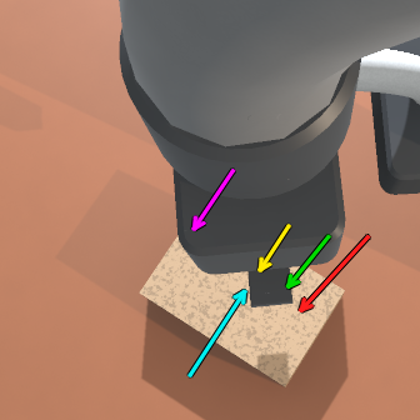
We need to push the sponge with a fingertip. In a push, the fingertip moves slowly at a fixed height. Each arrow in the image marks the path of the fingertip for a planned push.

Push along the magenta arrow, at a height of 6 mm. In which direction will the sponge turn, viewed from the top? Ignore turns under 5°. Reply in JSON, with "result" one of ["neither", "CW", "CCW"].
{"result": "CCW"}
